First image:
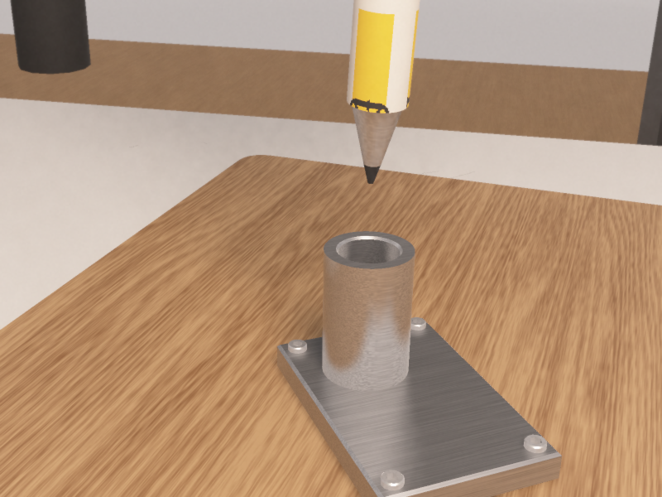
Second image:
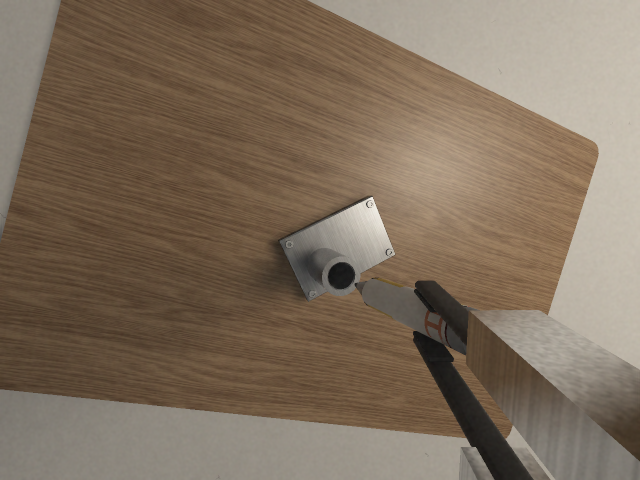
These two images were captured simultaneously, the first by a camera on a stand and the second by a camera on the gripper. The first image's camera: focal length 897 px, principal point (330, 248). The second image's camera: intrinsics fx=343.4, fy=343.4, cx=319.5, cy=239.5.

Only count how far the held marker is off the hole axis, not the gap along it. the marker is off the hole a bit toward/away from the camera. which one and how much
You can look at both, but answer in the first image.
toward, 2 mm
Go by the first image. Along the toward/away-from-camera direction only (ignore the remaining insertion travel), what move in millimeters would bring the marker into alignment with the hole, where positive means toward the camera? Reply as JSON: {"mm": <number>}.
{"mm": -2}
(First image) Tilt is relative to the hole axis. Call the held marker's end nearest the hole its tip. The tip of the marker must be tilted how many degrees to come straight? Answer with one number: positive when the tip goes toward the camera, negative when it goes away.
+5°
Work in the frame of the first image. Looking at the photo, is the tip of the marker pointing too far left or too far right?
It's pointing too far left.
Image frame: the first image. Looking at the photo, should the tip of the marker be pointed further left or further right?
It should be pointed further right.
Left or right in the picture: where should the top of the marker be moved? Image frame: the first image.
Left
